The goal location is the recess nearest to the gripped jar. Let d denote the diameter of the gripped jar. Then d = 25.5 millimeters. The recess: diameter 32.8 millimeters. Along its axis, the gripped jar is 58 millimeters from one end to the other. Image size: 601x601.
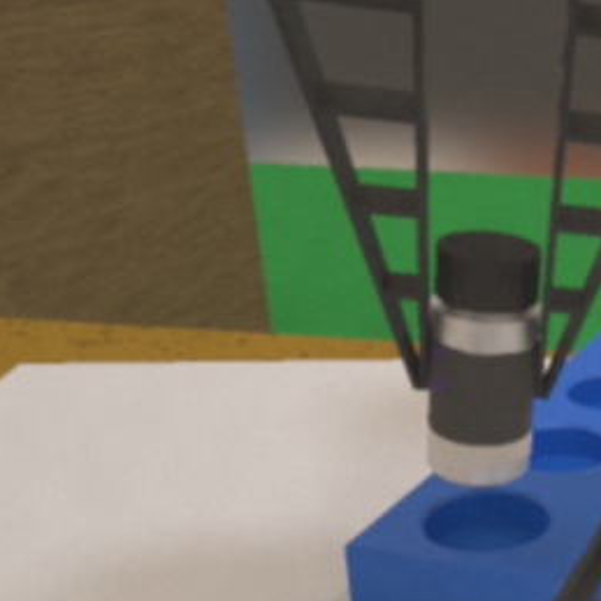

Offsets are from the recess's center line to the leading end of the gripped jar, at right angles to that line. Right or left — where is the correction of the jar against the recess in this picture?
Right

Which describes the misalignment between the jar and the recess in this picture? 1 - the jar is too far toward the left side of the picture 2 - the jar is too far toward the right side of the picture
1

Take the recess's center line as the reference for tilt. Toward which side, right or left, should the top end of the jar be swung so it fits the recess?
left

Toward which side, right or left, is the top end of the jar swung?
right

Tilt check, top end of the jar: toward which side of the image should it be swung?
Left

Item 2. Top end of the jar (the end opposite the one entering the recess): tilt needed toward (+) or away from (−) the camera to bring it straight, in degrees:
-4°

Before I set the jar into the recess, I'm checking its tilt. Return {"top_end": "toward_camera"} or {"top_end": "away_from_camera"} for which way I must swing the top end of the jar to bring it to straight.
{"top_end": "away_from_camera"}

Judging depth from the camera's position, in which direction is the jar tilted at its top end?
Toward the camera's position

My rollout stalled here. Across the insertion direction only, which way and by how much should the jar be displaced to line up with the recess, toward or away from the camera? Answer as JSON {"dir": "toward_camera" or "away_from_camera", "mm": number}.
{"dir": "away_from_camera", "mm": 2.2}

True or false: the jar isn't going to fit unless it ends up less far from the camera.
False
